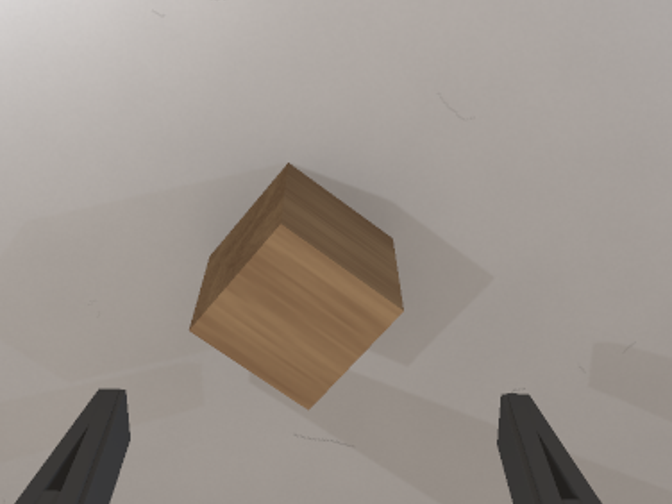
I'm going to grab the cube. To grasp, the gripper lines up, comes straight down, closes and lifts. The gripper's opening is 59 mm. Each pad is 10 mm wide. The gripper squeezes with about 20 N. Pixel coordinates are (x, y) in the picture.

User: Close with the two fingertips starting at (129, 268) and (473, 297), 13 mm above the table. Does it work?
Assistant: Yes.
